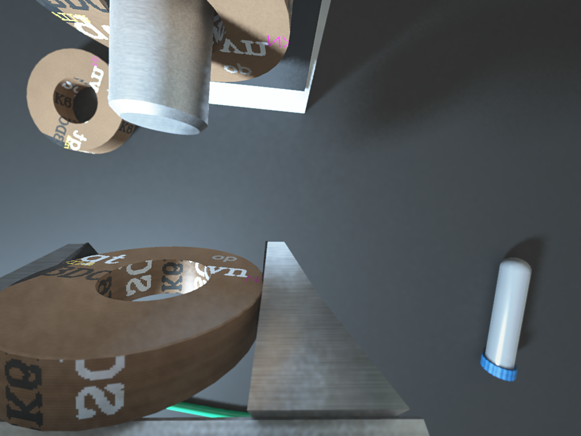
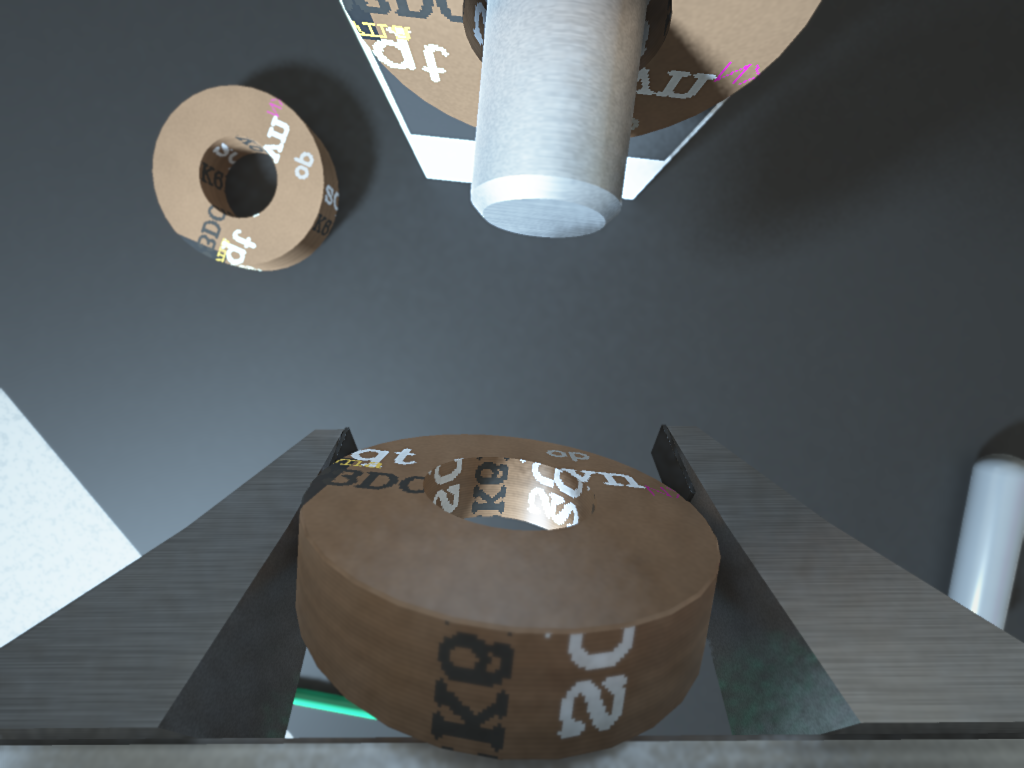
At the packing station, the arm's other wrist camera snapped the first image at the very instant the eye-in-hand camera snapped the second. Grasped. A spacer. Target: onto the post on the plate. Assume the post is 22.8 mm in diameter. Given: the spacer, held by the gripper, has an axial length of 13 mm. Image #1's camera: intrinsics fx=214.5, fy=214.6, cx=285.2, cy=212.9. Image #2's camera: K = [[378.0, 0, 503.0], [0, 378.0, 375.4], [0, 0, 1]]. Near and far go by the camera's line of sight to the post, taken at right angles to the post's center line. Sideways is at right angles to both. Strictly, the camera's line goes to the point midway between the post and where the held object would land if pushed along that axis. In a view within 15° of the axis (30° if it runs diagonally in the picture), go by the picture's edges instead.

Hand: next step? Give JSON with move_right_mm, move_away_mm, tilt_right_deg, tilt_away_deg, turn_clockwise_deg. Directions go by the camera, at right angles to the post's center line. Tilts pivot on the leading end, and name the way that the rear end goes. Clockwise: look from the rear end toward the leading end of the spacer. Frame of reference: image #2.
{"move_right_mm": 0.8, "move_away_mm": -2.4, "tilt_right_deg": 0, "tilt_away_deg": 0, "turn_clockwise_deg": 0}

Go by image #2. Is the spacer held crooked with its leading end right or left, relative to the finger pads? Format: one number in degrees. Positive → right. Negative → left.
6
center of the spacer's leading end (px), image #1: (159, 275)
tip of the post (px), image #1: (162, 125)
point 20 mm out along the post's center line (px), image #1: (160, 198)
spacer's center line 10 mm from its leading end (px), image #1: (158, 306)
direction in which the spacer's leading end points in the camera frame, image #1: [0.10, -0.99, -0.11]
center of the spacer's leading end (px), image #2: (509, 485)
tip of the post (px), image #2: (543, 220)
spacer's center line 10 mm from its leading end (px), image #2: (503, 539)
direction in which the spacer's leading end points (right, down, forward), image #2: [0.10, -0.99, -0.11]
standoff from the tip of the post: 43.9 mm
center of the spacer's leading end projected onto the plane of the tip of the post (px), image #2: (537, 224)
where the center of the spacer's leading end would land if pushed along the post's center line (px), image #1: (165, 127)

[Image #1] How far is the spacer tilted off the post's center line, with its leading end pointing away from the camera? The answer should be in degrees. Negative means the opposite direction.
0
